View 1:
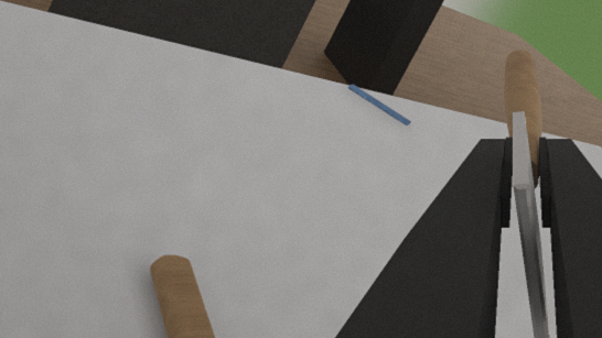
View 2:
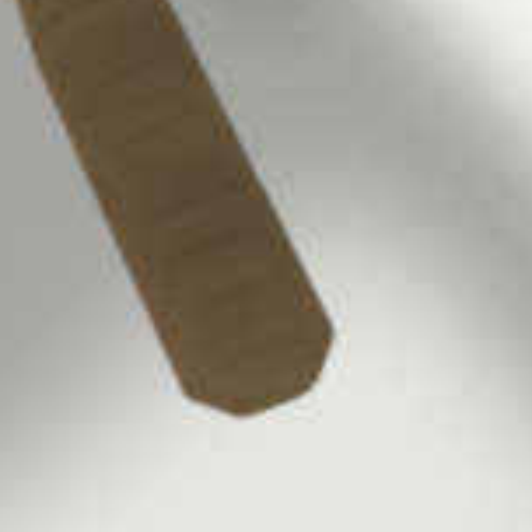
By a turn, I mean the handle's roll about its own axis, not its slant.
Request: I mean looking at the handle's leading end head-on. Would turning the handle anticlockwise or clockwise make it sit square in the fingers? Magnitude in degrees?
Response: 7° anticlockwise
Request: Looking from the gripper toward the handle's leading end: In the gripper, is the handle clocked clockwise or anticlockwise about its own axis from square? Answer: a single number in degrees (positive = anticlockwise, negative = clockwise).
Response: 7
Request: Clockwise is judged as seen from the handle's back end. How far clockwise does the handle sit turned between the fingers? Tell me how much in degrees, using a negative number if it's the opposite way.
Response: -7
